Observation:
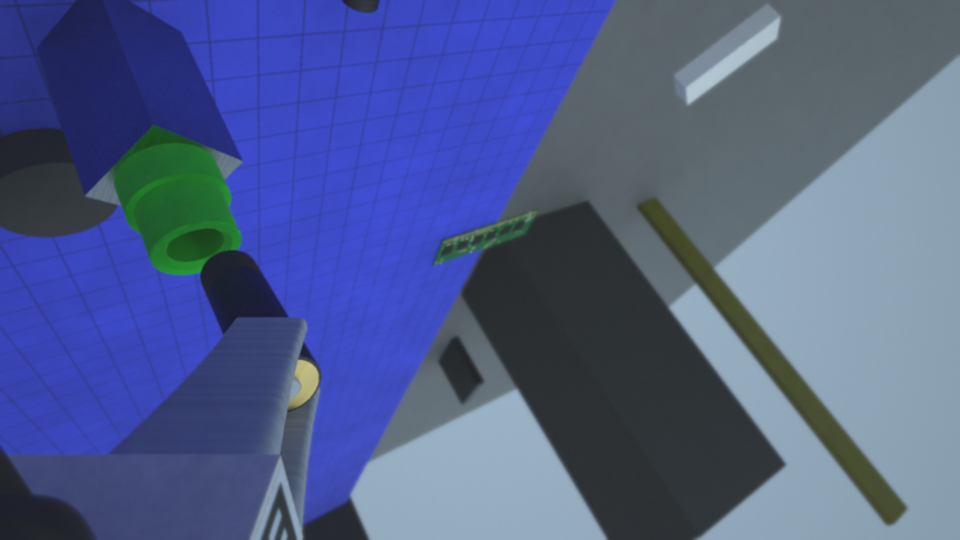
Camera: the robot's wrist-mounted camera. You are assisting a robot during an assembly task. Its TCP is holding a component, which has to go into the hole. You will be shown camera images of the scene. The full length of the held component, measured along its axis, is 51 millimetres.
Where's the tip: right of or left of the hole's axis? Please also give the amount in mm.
5 mm right
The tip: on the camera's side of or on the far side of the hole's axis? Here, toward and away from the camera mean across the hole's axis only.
camera's side
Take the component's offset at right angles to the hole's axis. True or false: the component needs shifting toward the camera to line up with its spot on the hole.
False
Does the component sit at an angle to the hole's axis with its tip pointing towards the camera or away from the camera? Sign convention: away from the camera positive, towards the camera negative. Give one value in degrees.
29
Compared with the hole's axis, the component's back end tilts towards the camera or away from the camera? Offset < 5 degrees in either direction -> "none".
towards
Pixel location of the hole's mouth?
(198,250)
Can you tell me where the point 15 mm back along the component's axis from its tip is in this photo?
(243,301)
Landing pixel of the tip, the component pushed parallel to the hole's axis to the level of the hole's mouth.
(215,241)
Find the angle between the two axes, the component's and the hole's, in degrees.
29
